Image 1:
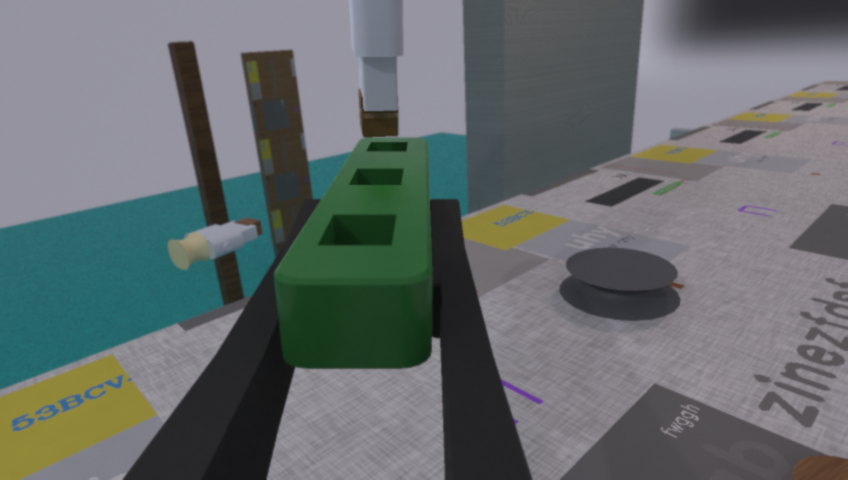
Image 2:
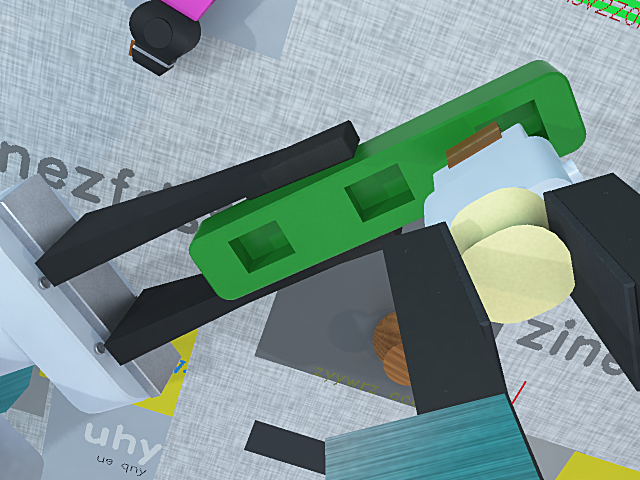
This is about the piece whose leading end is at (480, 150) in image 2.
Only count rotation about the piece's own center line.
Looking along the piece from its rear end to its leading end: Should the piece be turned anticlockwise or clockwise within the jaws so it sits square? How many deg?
clockwise, 19 deg
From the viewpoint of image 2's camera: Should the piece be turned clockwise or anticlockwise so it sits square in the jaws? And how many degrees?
clockwise, 19 deg
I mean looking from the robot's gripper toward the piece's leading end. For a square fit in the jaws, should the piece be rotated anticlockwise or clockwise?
clockwise
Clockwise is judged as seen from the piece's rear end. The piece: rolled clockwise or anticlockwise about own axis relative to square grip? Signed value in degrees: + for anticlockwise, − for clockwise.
19
